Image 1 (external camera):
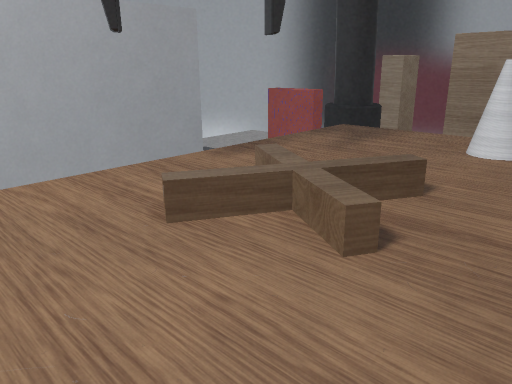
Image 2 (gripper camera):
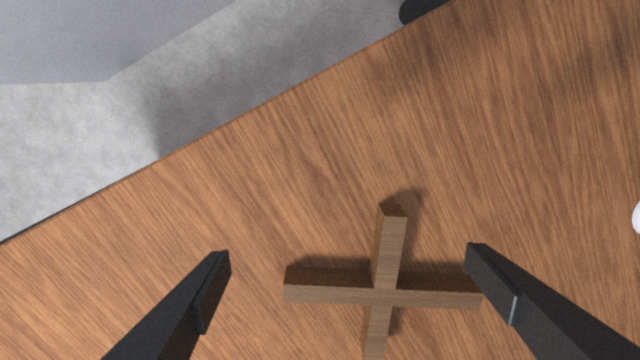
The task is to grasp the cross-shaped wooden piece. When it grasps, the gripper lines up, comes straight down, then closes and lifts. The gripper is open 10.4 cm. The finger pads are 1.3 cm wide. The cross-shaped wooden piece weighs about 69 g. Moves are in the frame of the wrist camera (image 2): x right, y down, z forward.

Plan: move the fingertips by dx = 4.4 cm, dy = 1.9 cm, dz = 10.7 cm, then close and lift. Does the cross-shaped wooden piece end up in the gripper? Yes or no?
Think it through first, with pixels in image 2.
Open fingertips: (324, 248) and (453, 244)
Their height above the table: 0.8 cm
Way in: clear.
The fingers overlap it by 1.6 cm from their tips.
Width at the pads: 1.8 cm
Once gripped, the pads press on it head-on.
Weight: about 69 g
Center of mass: (380, 287), 3.7 cm horizontally from the middle of where it's gripped
The pads can hold that.
Answer: Yes

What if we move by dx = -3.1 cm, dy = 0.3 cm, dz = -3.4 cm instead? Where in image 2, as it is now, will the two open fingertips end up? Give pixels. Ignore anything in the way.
(106, 298) and (421, 289)

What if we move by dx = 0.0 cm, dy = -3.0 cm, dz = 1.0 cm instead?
(236, 192) and (454, 185)
